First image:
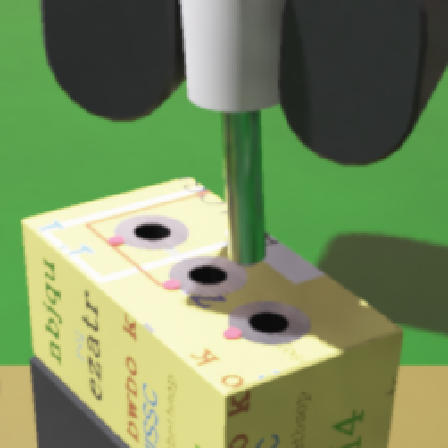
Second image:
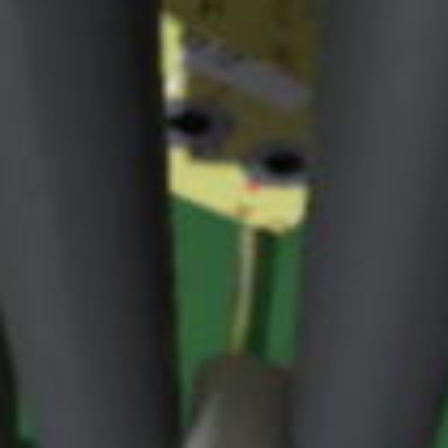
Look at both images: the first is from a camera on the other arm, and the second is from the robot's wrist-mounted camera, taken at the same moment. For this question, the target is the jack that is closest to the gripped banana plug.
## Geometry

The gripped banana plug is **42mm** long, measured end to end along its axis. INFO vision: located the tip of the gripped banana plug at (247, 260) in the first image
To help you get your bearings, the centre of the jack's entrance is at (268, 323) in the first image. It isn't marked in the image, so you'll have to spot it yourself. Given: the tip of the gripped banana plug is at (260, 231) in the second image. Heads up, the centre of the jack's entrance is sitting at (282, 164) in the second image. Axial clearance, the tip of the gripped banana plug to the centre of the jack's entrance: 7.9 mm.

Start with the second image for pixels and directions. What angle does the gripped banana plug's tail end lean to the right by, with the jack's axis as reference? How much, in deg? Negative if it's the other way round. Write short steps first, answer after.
Tip at (260, 231)
20 mm back along its center line: (241, 394)
If it were straight, that would be at (259, 396)
The difference has a component of 18.0 px to the left
At about 9.99 px/mm, that's 18.0 / 9.99 = 1.8 mm
Its tail end leans asin(1.8 / 20) = 5° that way, so its tip points to the right
Answer: -5

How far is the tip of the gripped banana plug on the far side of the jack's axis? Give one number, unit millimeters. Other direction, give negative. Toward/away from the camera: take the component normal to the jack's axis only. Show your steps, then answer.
The second image: tip at (260, 231), jack at (282, 164)
The first image: tip at (247, 260), jack at (268, 323)
Let g be the gap along the axis, d the offset away from the second image's camera, and s the offset to the right in the second image
s ≈ -2.4 mm
In the second image it looks 7.1 mm out along the axis: 0.81 g + 0.58 d + 0.01 s = 7.1
In the first image it looks 6.4 mm out along the axis: 0.85 g - 0.51 d - 0.12 s = 6.4
Solving: g = 7.9 mm, d = 1.2 mm
Answer: 1.2

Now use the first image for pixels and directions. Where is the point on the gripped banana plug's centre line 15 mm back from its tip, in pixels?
(241, 123)

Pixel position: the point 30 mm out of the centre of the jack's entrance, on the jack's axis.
(283, 54)

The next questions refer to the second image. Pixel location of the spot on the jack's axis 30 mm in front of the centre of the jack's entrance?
(283, 410)

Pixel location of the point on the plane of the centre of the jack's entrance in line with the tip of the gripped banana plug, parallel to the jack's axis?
(260, 170)

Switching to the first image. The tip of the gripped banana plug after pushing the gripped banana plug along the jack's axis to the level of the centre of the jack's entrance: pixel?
(245, 324)
